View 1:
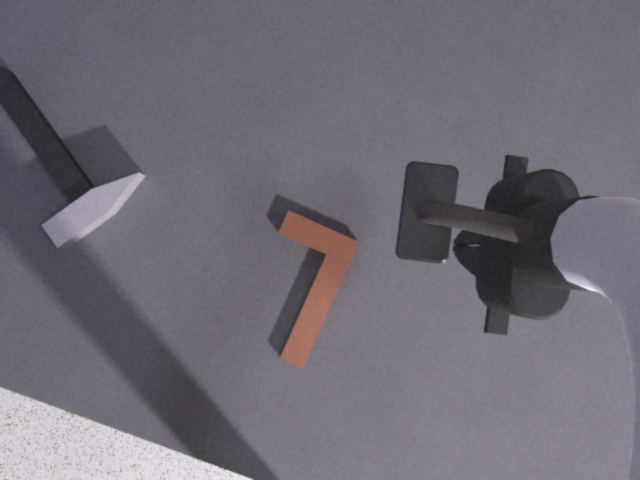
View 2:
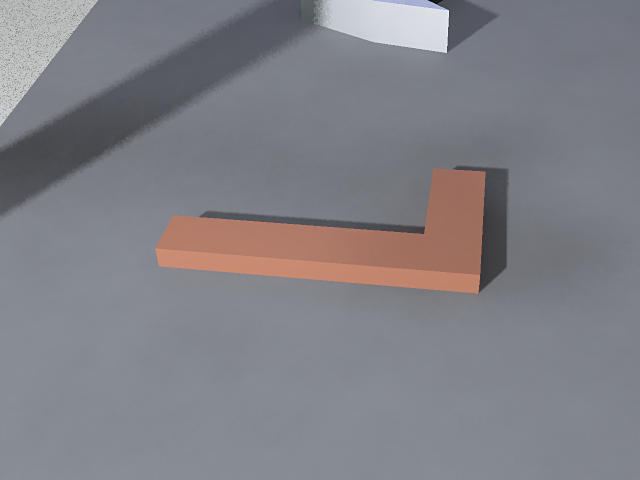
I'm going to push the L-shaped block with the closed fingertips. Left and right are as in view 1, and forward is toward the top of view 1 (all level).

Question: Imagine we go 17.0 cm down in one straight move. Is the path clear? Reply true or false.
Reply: true
